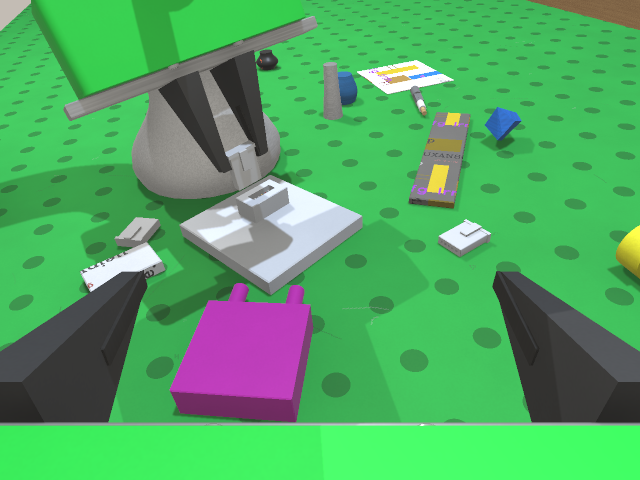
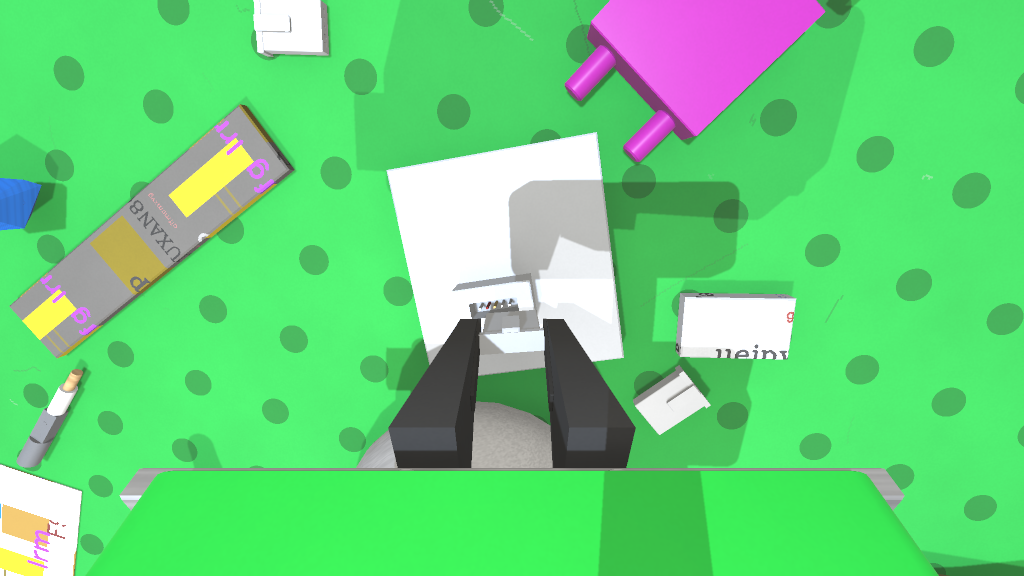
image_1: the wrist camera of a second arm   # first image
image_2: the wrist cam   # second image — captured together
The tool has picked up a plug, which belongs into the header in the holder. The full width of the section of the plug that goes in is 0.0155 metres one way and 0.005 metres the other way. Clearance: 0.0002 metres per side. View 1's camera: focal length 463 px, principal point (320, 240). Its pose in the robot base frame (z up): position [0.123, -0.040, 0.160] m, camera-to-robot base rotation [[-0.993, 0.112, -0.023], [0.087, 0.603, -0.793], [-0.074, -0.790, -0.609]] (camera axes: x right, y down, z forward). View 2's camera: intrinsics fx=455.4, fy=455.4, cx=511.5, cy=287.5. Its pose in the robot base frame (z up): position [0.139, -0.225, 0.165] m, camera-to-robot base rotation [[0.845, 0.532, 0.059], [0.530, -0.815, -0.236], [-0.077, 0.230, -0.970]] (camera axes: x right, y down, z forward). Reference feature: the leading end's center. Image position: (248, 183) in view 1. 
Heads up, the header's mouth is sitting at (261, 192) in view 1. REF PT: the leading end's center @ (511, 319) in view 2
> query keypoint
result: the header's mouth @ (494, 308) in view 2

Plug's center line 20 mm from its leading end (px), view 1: (239, 151)
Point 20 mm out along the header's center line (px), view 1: (255, 160)
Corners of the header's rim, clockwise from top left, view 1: (247, 196), (268, 184), (275, 187), (253, 199)
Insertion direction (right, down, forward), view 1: [0.07, 0.79, 0.61]
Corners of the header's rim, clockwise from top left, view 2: (468, 303), (516, 296), (519, 313), (471, 319)
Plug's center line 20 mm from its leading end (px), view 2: (511, 340)
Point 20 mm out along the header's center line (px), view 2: (485, 327)
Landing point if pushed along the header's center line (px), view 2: (513, 311)
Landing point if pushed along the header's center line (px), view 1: (250, 195)
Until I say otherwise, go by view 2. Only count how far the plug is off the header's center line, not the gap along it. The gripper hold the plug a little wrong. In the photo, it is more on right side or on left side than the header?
Right side
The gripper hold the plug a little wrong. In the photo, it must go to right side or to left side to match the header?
Left side
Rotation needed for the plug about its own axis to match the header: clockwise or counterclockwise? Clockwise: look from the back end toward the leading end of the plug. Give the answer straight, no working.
Counterclockwise
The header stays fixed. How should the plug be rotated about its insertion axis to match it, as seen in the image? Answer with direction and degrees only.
counterclockwise 5 degrees
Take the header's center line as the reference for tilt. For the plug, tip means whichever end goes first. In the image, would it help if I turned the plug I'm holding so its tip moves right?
Yes
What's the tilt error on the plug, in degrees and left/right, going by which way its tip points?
4° left
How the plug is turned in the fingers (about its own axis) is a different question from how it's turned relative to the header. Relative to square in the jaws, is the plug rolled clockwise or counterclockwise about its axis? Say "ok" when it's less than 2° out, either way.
Counterclockwise
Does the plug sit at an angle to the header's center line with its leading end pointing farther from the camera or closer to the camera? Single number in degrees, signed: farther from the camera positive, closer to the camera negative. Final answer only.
+2
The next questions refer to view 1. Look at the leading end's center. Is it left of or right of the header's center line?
Left
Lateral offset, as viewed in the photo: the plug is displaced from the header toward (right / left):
Left
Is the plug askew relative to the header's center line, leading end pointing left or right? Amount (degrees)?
Right, 4°
